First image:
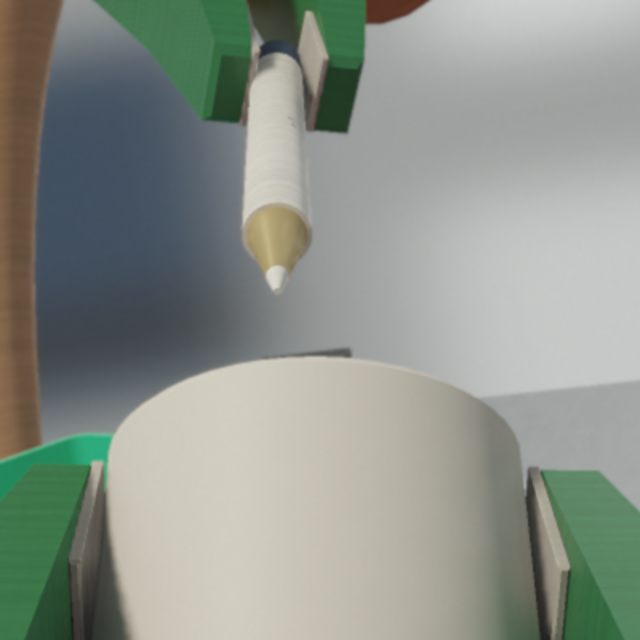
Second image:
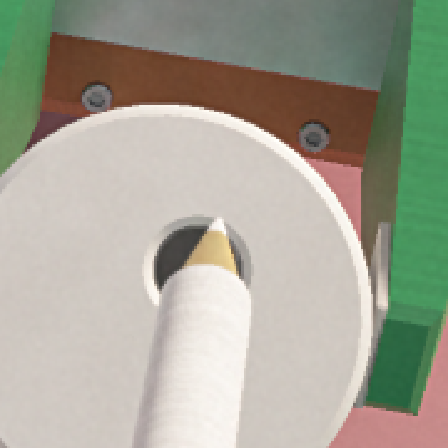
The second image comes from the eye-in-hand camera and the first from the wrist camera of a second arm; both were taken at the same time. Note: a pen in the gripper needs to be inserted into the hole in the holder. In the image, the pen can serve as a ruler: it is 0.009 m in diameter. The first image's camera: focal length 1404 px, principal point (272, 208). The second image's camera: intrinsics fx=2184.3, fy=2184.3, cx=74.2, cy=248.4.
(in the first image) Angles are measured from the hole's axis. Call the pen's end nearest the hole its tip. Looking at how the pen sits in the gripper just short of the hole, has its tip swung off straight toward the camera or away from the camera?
Its tip has swung 30.5° toward the camera.
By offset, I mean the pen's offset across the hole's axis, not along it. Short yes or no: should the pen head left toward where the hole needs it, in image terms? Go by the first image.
No
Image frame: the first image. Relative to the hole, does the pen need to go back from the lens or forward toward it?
Back from the lens, 5.3 mm.
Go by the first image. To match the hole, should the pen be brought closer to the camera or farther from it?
Farther
